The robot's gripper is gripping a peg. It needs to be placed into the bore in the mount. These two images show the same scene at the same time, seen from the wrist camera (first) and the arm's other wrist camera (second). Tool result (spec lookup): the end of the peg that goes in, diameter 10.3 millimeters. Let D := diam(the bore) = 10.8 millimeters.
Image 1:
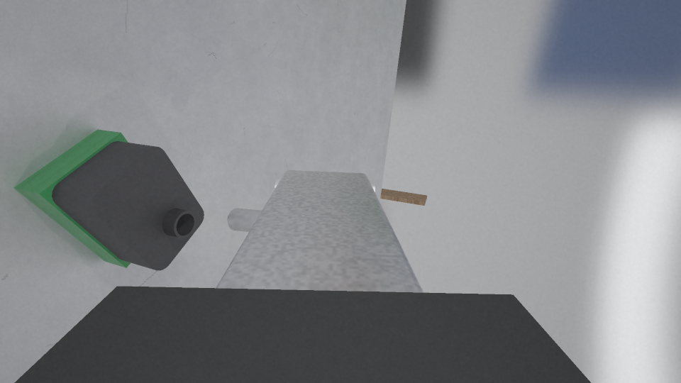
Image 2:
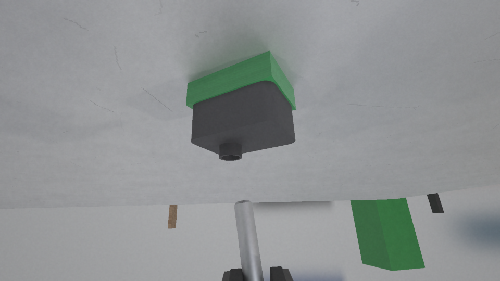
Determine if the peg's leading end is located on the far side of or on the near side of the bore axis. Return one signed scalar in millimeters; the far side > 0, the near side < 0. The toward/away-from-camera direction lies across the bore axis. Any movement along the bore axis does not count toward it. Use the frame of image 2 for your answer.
+3.5
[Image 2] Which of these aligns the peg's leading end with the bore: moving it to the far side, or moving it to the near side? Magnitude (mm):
Near side, 3.5 mm
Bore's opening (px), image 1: (185, 224)
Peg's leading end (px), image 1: (232, 218)
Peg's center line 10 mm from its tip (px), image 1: (250, 220)
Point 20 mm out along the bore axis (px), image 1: (219, 232)
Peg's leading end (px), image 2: (242, 201)
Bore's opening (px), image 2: (230, 157)
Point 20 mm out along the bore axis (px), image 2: (230, 192)
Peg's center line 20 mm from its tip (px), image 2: (247, 239)
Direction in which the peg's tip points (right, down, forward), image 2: [-0.15, -0.92, 0.36]
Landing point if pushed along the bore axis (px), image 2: (241, 159)
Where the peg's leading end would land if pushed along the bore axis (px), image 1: (190, 209)
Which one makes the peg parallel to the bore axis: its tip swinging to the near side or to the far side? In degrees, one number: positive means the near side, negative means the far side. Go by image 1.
+4.2
